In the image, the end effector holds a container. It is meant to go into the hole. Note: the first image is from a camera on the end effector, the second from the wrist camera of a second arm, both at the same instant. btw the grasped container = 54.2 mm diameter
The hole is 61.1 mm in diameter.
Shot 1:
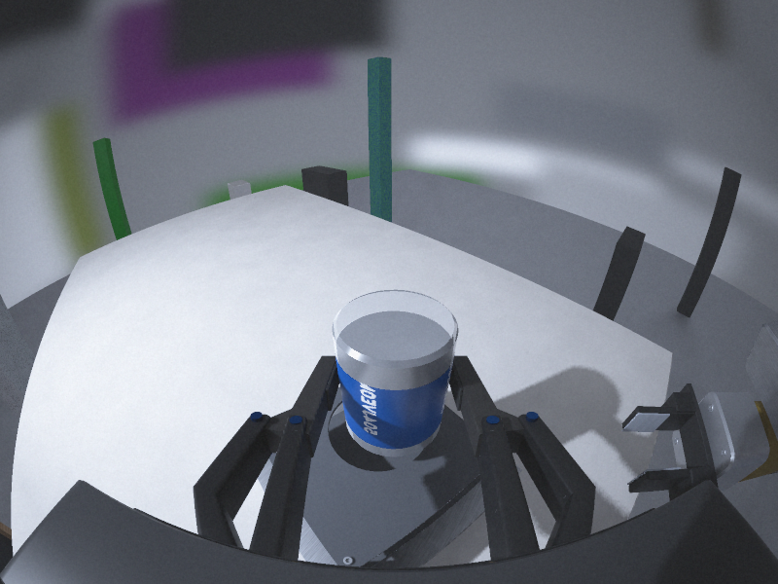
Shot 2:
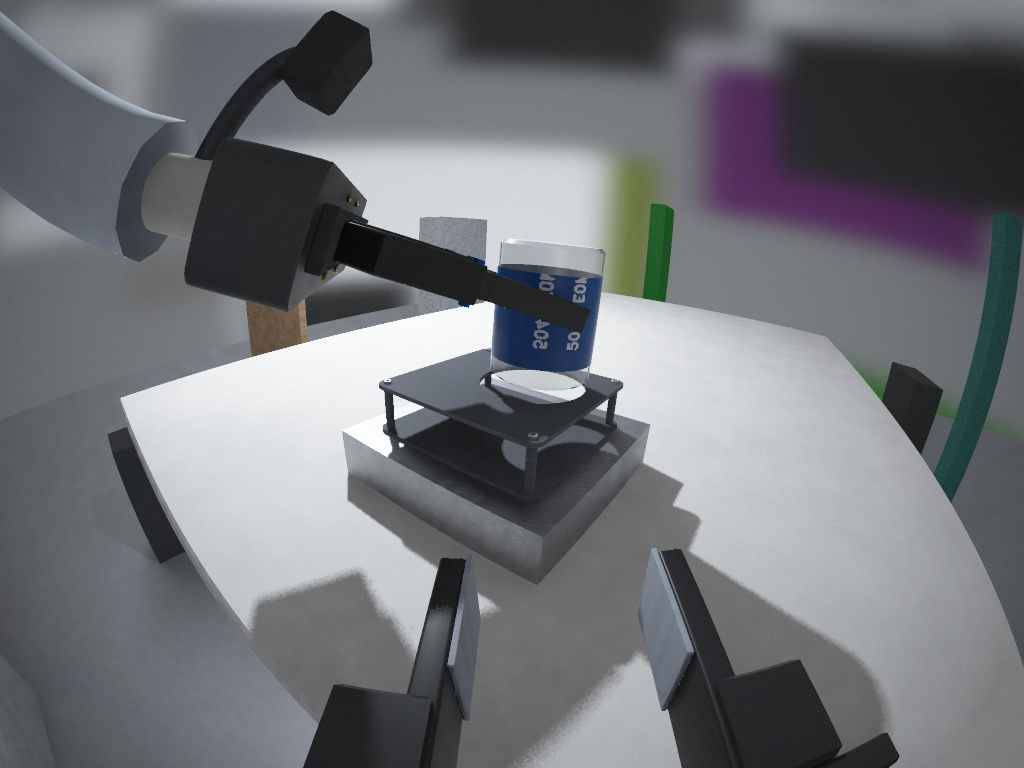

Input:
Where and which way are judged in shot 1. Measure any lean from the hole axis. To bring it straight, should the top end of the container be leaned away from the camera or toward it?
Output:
Lean it 2 degrees toward the camera.
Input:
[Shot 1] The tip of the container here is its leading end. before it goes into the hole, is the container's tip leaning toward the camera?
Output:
yes
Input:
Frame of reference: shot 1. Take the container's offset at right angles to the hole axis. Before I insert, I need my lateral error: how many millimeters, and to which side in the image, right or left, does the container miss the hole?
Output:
8.8 mm, right
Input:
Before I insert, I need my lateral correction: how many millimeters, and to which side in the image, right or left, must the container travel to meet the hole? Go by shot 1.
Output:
8.8 mm, left
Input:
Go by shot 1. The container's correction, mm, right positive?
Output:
-8.8 mm
